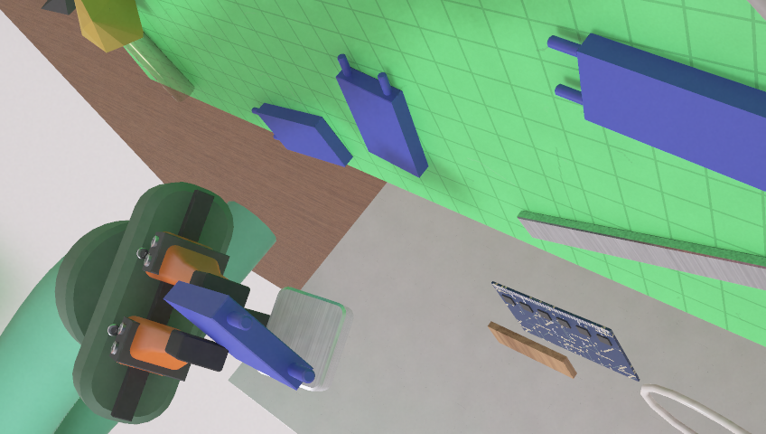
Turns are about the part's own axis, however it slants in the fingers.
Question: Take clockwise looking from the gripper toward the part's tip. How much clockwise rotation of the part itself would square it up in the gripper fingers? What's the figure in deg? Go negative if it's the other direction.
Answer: 21
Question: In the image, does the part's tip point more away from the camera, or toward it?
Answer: toward
